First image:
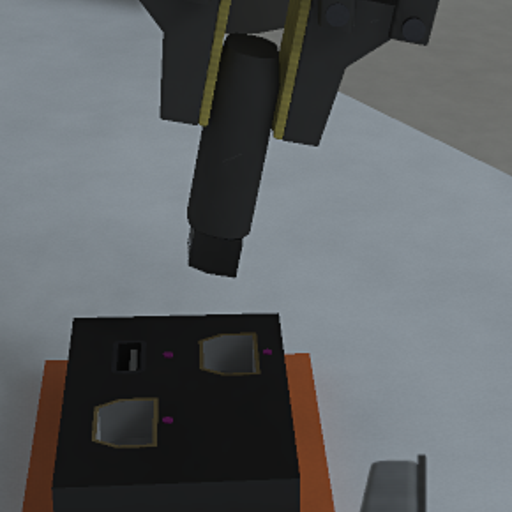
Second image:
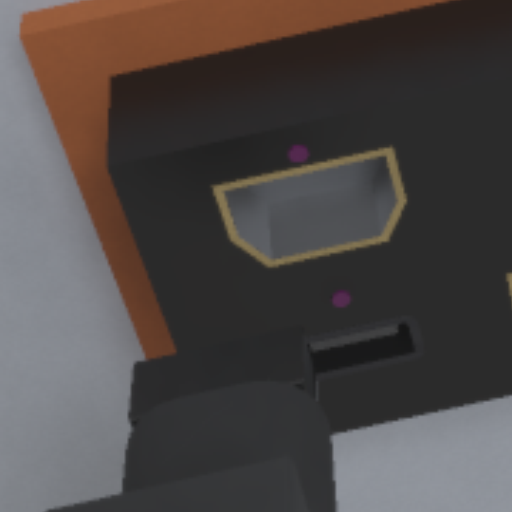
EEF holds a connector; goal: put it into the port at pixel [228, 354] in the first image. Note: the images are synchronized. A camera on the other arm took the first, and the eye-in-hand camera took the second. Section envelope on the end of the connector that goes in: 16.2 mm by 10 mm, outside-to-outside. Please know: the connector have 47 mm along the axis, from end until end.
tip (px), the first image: (211, 258)
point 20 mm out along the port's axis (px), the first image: (227, 268)
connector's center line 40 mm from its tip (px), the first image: (245, 80)
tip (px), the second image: (230, 385)
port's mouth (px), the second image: (315, 210)
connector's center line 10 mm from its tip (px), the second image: (229, 454)
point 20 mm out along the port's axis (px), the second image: (331, 358)
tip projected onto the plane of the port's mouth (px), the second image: (225, 254)
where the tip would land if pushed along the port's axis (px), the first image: (212, 332)
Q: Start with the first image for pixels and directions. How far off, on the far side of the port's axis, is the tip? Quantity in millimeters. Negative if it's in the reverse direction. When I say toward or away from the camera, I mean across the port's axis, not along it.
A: 10.2
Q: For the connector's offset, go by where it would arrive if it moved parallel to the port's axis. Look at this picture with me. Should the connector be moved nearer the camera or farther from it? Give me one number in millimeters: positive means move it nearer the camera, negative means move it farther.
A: +10.2 mm
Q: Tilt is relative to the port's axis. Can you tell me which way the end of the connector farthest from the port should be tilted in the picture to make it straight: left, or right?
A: Left
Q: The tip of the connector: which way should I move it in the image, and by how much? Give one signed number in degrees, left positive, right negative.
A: -11°
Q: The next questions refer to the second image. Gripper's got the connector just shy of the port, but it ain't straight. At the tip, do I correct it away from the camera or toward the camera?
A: Toward
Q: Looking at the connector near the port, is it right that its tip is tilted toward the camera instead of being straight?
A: No
